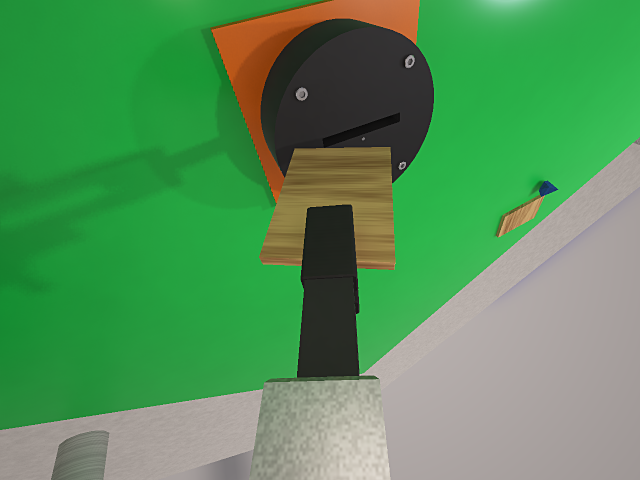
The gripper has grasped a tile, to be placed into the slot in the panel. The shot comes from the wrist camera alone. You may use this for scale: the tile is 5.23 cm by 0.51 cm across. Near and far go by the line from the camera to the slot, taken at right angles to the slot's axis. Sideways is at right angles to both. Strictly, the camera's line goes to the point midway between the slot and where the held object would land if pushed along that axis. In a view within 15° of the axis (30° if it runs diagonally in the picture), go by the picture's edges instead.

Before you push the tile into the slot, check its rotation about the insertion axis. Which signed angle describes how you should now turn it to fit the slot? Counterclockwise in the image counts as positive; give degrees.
+2°

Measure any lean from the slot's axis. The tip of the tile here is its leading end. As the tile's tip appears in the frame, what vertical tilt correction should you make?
Tip tilted down

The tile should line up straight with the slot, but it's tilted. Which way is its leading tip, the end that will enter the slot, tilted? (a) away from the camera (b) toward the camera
a

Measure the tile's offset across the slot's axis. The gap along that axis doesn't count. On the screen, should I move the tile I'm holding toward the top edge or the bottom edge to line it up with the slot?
top

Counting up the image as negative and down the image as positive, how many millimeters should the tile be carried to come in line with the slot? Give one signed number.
-16.8 mm

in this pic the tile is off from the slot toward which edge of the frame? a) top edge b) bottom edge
b

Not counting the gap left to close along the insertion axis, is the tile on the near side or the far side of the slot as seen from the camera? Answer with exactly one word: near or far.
near
